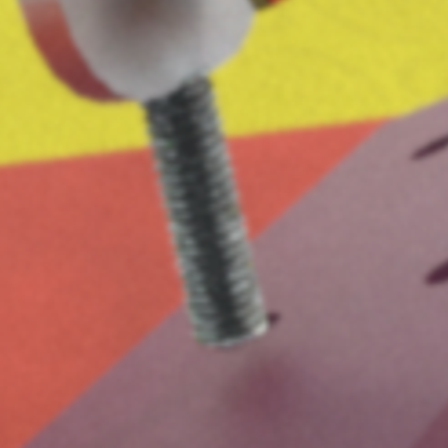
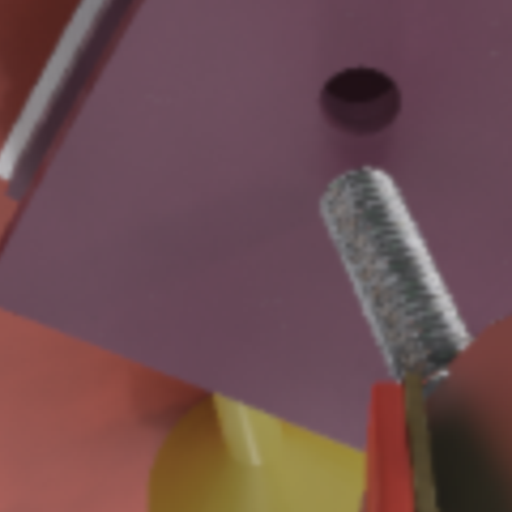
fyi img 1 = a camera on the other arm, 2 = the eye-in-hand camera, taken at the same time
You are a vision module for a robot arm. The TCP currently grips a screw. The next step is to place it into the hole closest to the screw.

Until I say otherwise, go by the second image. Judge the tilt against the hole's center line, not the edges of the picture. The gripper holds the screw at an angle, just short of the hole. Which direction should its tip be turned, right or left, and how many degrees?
Right, 15 degrees
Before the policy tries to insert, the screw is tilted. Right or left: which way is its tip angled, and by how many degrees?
Left, 15 degrees
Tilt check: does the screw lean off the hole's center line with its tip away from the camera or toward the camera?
toward
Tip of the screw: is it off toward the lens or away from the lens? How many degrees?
Toward the lens, 6°
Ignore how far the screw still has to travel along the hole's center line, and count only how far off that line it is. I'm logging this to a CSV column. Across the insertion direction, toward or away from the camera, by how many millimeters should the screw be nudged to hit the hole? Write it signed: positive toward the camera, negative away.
11.9
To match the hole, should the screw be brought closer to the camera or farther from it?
Closer
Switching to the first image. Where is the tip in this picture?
(231, 334)
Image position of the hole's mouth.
(247, 331)
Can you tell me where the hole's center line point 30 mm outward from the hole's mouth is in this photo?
(144, 138)
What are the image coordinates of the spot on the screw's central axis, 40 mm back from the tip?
(162, 31)
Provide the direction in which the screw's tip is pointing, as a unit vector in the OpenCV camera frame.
[0.21, 0.91, 0.36]
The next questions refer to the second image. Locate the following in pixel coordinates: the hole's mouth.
(360, 101)
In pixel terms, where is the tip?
(356, 196)
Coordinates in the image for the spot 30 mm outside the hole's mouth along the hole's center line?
(371, 256)
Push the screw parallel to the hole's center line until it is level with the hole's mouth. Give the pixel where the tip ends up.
(355, 179)
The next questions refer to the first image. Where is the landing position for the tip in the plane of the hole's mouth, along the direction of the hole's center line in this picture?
(243, 357)
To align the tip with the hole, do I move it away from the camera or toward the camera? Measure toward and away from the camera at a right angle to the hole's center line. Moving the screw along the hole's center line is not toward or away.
away
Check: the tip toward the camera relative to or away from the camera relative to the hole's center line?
toward
